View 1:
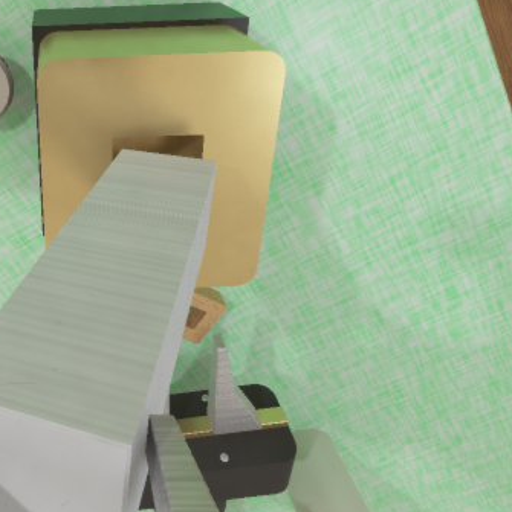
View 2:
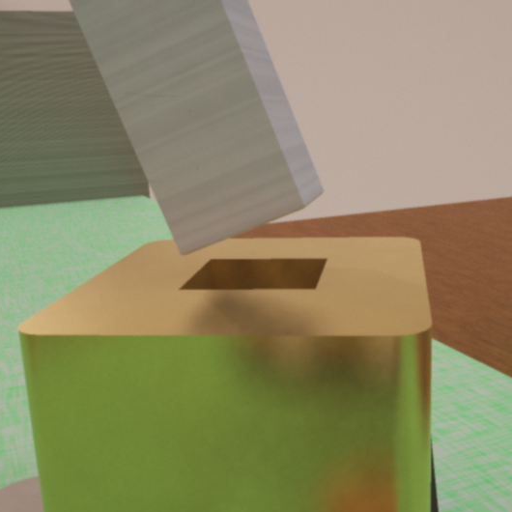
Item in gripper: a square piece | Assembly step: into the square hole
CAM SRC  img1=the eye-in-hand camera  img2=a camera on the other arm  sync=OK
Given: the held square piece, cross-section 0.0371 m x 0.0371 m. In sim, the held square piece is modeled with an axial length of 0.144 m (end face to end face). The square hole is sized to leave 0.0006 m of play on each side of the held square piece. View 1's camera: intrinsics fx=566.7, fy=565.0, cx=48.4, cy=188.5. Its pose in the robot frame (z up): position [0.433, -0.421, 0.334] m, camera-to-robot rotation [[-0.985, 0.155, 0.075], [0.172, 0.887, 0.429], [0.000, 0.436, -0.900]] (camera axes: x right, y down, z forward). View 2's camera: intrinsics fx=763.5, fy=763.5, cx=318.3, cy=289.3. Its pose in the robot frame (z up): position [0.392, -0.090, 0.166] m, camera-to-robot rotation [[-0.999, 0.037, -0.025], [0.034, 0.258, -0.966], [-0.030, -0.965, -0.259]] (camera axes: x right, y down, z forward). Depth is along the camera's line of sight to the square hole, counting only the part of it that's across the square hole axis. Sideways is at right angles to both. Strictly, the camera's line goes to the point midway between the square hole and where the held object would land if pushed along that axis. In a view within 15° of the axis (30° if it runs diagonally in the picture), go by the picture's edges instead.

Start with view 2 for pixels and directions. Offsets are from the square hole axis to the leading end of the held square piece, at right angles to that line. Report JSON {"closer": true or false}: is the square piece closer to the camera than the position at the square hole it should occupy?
{"closer": true}

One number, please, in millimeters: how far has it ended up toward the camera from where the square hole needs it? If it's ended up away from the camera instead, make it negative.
+2 mm
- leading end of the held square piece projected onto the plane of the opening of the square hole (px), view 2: (260, 274)
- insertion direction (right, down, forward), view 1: [0.00, -0.44, 0.90]
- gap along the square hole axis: 15 mm
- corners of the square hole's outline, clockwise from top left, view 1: (112, 137), (204, 134), (197, 215), (111, 218)
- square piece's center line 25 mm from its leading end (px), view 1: (152, 223)

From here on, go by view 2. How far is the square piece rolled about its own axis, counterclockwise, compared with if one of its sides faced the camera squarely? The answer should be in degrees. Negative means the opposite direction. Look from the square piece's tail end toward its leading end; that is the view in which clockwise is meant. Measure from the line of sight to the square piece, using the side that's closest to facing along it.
-15.1
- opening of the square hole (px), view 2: (258, 272)
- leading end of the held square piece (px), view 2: (257, 222)
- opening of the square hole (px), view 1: (156, 177)

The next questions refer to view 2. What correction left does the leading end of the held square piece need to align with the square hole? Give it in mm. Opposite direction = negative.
1
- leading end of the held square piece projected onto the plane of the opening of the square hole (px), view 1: (158, 180)
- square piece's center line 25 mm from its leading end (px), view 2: (223, 141)
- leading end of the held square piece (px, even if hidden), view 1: (164, 196)
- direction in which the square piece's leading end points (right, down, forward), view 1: [0.35, -0.38, 0.85]

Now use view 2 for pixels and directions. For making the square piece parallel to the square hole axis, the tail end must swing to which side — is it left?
no

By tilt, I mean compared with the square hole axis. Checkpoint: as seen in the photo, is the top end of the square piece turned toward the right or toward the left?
left
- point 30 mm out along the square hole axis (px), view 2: (253, 171)

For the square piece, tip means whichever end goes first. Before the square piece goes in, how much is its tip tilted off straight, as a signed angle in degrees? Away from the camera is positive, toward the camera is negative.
-6.6°

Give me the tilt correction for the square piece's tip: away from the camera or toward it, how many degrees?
Away from the camera, 6.6°
